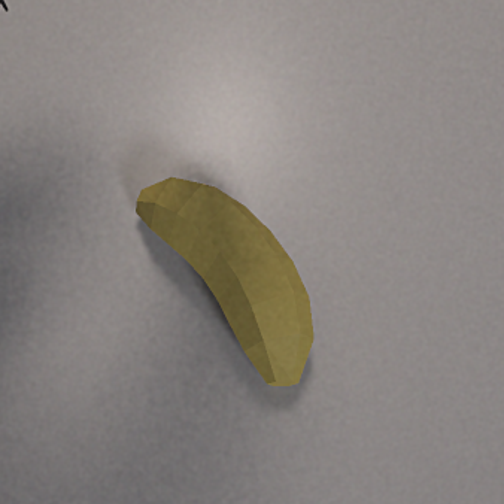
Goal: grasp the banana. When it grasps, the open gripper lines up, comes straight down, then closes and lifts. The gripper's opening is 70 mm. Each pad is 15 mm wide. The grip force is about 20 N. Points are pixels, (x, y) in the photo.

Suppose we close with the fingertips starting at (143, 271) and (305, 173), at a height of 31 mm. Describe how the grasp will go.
The fingers miss it, and close on air.
